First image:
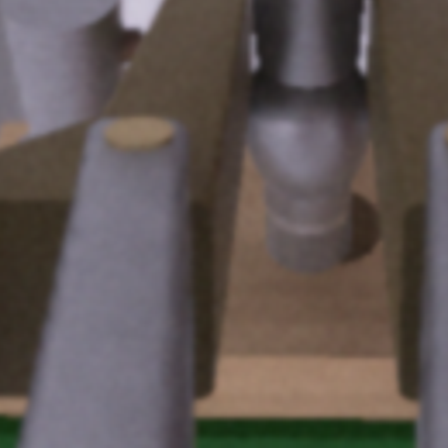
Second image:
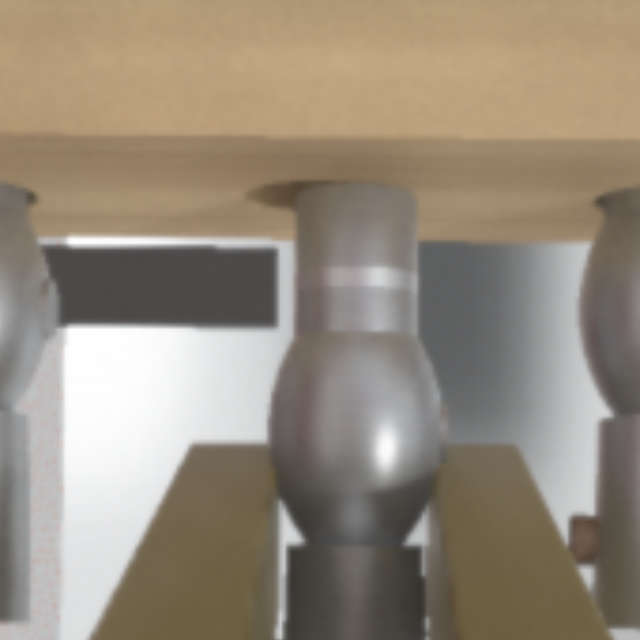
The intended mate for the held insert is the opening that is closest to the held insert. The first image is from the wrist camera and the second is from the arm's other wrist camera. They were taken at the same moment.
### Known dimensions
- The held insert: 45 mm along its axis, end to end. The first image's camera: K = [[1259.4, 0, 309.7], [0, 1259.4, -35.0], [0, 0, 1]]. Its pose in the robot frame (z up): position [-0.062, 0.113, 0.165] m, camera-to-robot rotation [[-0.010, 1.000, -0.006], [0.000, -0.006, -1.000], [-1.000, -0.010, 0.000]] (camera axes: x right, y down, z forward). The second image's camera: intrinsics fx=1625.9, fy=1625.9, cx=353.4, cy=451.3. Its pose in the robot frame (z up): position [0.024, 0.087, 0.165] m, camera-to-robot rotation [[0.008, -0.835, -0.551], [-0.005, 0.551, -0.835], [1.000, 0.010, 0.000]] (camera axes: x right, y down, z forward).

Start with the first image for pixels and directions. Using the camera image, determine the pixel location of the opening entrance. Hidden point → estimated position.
[336, 223]
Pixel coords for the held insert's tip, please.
[308, 242]
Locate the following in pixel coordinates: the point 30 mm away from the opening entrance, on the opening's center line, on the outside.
[342, 31]
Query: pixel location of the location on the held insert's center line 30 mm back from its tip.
[308, 37]
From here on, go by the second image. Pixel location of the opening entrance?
[315, 198]
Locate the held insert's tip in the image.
[356, 194]
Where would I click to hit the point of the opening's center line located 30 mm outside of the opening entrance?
[311, 564]
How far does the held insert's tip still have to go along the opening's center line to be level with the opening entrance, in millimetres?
0.4 mm
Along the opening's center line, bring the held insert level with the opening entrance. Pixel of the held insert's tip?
[356, 189]
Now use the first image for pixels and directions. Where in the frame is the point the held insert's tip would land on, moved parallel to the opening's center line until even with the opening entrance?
[308, 245]
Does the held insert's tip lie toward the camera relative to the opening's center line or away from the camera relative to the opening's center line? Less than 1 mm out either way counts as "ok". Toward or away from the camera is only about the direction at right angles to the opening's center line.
toward
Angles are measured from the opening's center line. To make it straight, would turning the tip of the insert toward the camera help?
No
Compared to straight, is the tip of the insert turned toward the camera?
Yes
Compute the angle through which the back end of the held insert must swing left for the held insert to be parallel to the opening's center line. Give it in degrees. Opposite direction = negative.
0
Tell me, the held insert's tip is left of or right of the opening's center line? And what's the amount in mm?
left, 3.3 mm
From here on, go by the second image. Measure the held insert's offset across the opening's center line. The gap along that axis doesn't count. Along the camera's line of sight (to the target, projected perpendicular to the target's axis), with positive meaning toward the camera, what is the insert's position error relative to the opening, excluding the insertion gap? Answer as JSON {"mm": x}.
{"mm": 3.3}
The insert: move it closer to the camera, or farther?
Farther
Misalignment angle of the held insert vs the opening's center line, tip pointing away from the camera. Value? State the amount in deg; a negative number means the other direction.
-3
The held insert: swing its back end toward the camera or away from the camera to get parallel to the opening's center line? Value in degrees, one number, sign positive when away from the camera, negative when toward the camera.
-3
